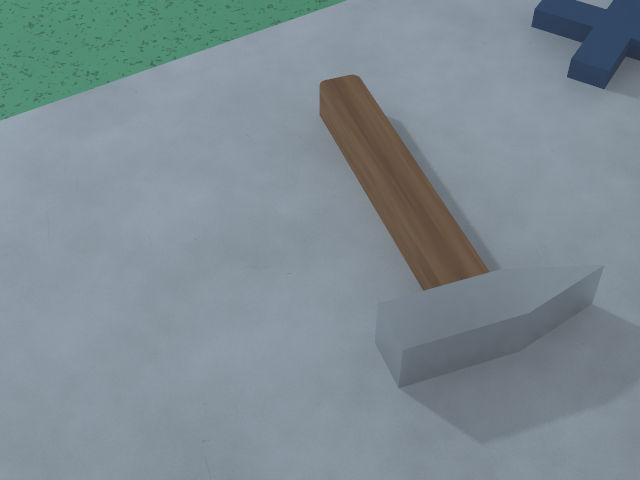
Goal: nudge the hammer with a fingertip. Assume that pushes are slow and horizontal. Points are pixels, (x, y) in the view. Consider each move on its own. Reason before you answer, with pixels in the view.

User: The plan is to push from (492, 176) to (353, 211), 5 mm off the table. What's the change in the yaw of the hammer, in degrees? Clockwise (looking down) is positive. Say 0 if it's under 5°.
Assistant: Center of mass: (466, 305)
Looking along the push, its line passes 75 mm right of the center of mass.
Pushing on the right turns it counterclockwise.
Answer: -33

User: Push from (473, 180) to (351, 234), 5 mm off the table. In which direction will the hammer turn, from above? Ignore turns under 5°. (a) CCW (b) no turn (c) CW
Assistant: Center of mass: (466, 305)
Looking along the push, its line passes 66 mm right of the center of mass.
Pushing on the right turns it counterclockwise.
Answer: a

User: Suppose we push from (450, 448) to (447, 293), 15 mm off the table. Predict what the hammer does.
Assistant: Center of mass: (466, 305)
Looking along the push, its line passes 8 mm left of the center of mass.
Pushing on the left turns it clockwise.
Answer: It slides, and turns clockwise by about 25° (seen from above).

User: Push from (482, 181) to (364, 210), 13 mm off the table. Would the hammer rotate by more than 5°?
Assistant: Center of mass: (466, 305)
Looking along the push, its line passes 67 mm right of the center of mass.
Pushing on the right turns it counterclockwise.
Answer: Yes.

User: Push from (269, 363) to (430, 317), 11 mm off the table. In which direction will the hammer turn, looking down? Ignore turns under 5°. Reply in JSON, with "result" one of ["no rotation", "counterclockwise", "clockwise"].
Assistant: Center of mass: (466, 305)
The line of the push goes through the center of mass.
That leaves almost no lever to turn it.
Answer: {"result": "no rotation"}
